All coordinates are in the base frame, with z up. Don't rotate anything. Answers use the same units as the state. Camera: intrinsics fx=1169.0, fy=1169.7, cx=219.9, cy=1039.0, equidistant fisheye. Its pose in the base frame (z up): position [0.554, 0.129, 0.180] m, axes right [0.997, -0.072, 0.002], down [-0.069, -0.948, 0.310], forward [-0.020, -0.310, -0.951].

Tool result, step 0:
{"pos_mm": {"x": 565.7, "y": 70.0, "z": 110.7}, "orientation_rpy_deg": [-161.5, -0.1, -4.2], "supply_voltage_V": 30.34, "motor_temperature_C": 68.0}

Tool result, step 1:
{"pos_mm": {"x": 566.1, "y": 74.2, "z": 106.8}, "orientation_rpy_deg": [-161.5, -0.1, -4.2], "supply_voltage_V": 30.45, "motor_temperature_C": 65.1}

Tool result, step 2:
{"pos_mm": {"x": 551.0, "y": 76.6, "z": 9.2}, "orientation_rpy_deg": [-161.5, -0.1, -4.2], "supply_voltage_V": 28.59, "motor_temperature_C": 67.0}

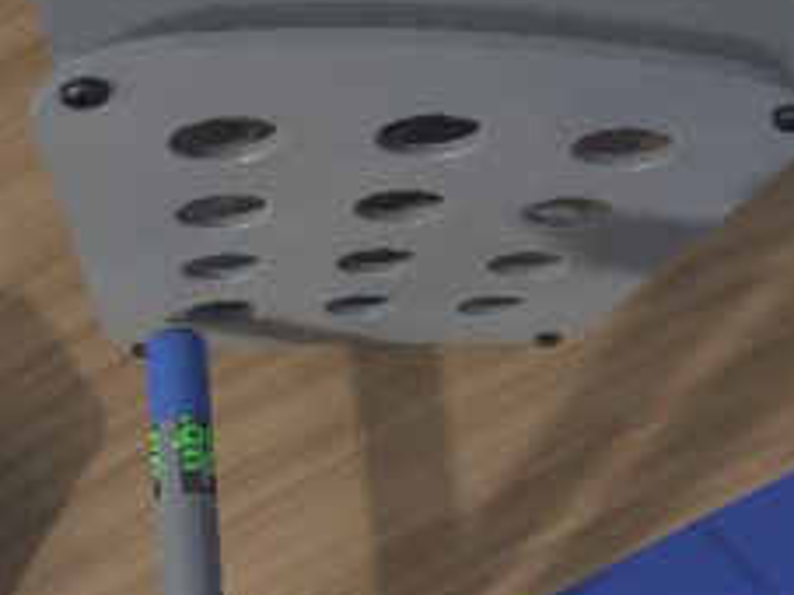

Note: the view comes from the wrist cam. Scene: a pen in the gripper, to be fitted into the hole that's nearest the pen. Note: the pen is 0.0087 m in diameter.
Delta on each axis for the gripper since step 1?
{"x": -15.1, "y": 2.4, "z": -97.6}
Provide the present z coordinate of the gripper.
9.2 mm
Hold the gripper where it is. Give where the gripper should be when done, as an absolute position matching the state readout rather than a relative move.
{"x": 551.0, "y": 76.6, "z": 9.2}
